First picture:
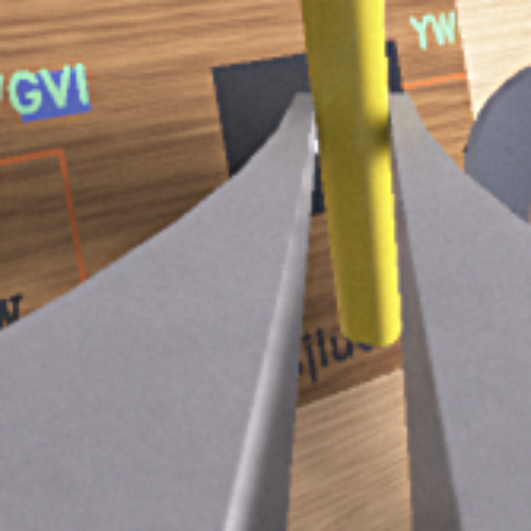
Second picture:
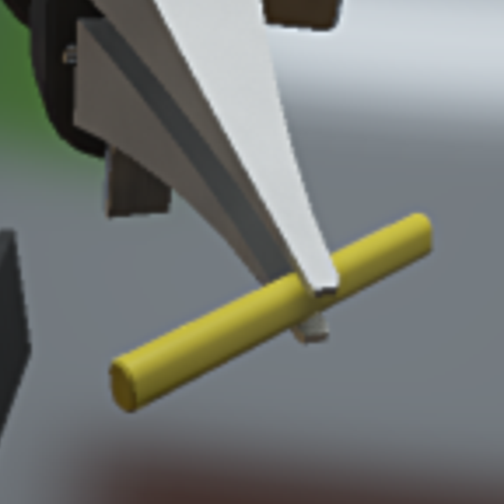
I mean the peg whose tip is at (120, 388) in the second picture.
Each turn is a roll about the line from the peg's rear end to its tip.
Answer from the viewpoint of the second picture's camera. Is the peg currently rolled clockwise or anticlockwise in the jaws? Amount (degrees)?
18° anticlockwise

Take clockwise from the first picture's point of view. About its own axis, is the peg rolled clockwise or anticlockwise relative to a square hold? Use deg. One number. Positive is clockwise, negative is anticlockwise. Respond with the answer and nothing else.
18

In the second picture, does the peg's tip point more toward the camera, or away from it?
Toward

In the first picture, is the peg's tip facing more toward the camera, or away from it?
Away
